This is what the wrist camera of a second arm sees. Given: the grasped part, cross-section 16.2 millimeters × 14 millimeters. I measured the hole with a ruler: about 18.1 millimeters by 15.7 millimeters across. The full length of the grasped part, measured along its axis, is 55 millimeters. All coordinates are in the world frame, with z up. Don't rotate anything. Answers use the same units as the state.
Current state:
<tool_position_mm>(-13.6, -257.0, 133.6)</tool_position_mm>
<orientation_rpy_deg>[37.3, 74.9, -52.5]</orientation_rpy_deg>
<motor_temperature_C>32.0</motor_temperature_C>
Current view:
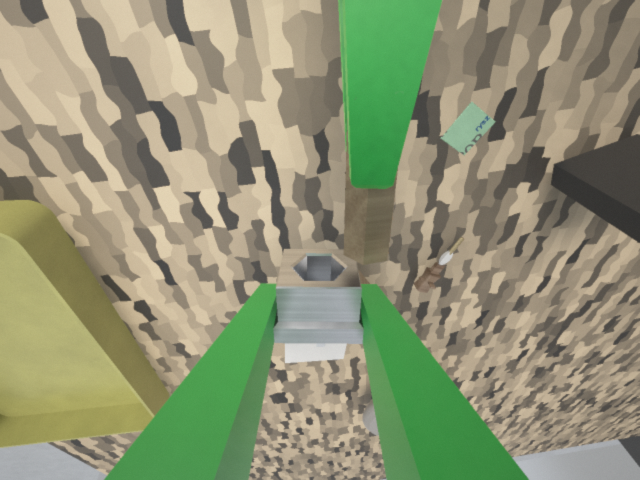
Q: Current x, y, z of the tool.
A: (-13.6, -257.0, 133.6)
